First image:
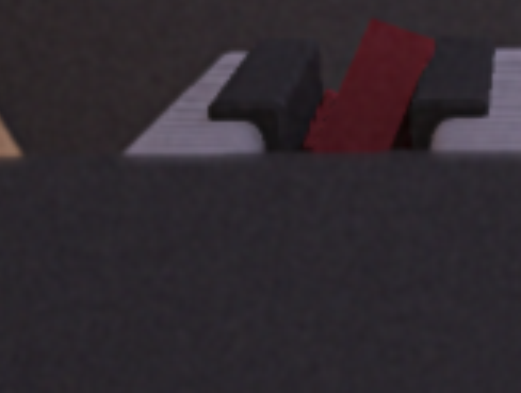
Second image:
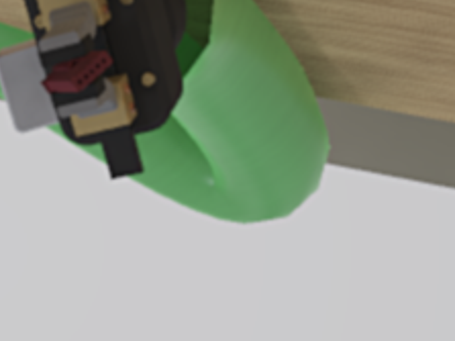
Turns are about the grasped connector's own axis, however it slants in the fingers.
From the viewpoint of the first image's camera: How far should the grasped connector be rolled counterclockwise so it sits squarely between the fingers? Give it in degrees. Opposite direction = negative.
20
